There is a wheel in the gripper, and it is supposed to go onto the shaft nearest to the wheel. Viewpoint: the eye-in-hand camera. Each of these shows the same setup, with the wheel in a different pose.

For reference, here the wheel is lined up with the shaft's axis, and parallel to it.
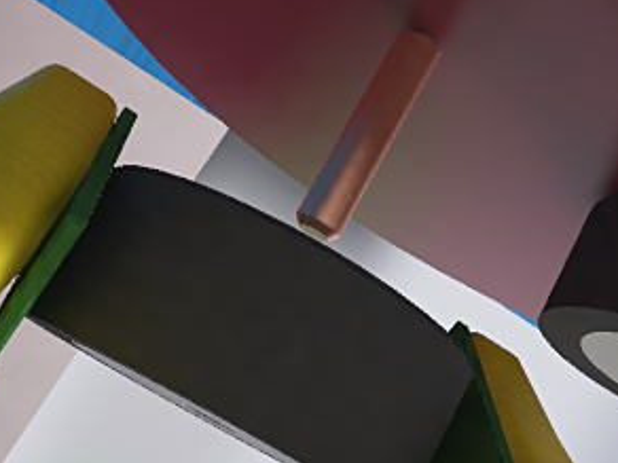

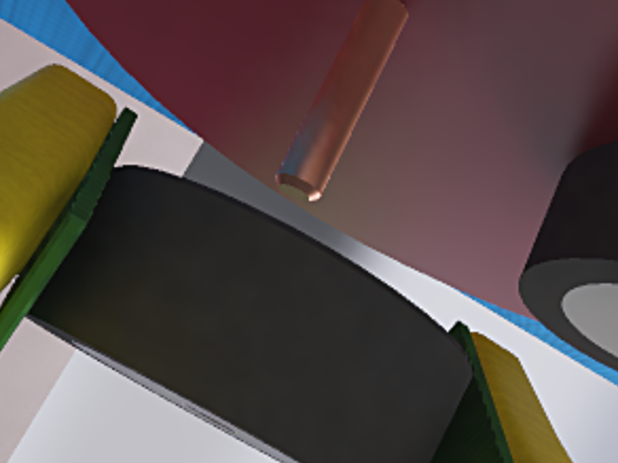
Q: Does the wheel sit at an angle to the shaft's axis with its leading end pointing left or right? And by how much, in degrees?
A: right, 3°
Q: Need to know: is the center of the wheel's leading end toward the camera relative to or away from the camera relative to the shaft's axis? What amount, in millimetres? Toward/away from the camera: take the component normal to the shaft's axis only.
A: away, 1.2 mm
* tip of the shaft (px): (294, 193)
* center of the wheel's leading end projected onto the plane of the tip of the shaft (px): (320, 209)

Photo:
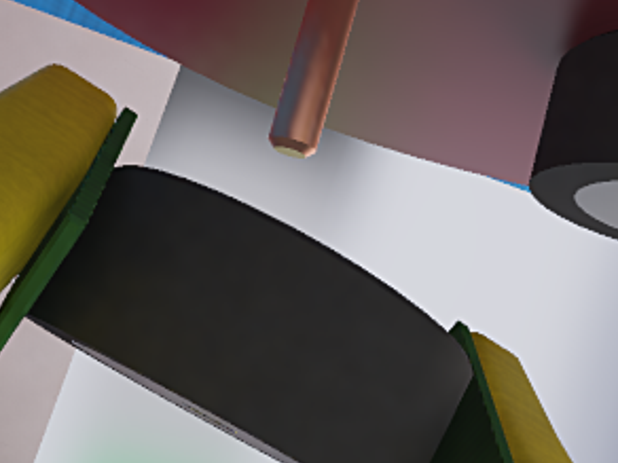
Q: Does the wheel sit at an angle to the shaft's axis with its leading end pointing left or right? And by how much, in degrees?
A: right, 13°
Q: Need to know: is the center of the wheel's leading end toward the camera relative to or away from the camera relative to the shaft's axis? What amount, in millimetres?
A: away, 1.7 mm
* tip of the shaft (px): (289, 152)
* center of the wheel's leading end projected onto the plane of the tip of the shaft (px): (320, 164)

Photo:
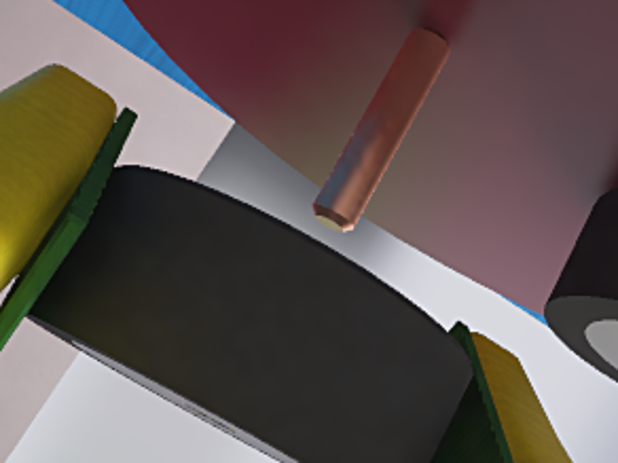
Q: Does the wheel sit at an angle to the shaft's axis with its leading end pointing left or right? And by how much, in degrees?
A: 0°
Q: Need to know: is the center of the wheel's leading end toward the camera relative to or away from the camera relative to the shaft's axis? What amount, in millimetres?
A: toward, 4.1 mm
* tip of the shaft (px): (329, 223)
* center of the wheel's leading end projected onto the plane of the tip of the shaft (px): (325, 211)

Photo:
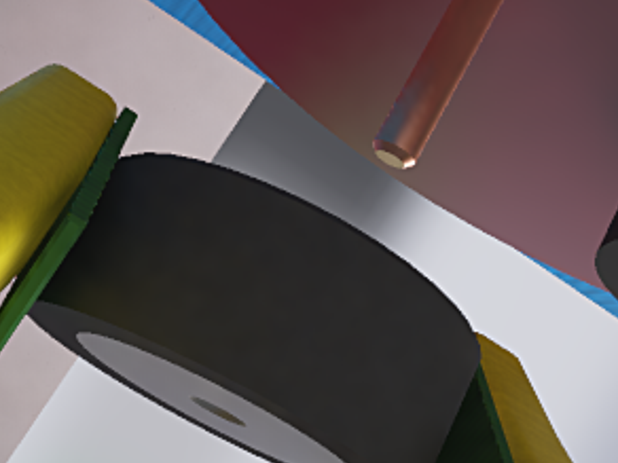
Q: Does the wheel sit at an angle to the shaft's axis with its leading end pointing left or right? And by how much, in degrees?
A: left, 1°
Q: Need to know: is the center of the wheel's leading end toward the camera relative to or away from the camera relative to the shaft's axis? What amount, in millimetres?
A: toward, 1.2 mm
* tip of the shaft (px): (390, 159)
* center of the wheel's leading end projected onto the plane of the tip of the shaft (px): (364, 141)

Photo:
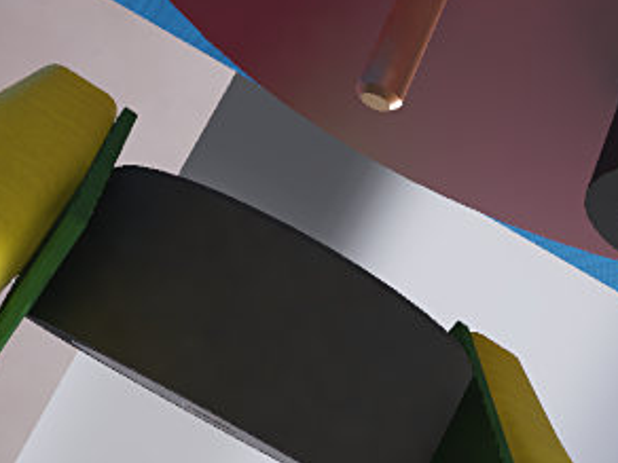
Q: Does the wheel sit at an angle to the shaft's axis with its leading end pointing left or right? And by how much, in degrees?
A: right, 5°
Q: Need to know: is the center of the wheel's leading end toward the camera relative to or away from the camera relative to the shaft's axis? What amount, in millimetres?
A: away, 3.0 mm
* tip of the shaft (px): (375, 102)
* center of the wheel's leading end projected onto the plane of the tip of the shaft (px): (363, 108)

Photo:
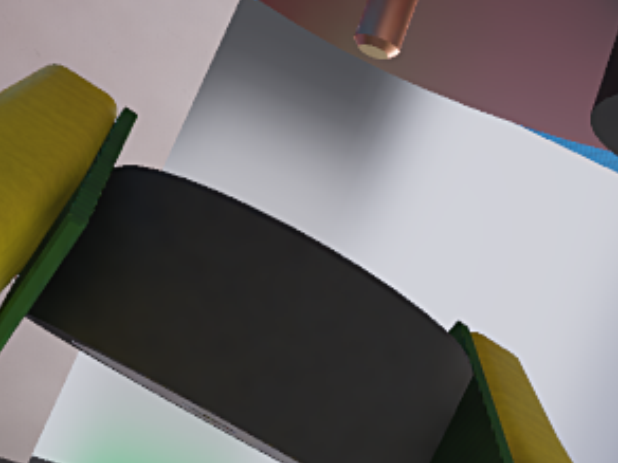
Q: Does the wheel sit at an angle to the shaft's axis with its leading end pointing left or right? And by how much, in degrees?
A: right, 9°
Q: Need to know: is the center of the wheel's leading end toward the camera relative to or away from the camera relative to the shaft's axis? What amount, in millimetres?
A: toward, 2.0 mm
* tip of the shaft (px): (373, 52)
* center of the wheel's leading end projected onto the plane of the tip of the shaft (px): (373, 45)

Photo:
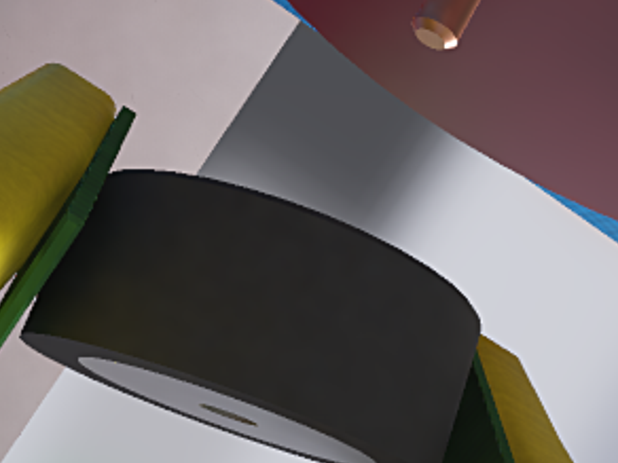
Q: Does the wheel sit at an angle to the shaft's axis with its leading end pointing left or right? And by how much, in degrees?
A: left, 9°
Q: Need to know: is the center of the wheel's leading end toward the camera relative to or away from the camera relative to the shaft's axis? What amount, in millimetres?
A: away, 6.5 mm
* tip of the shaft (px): (430, 39)
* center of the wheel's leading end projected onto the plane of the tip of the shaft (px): (402, 51)
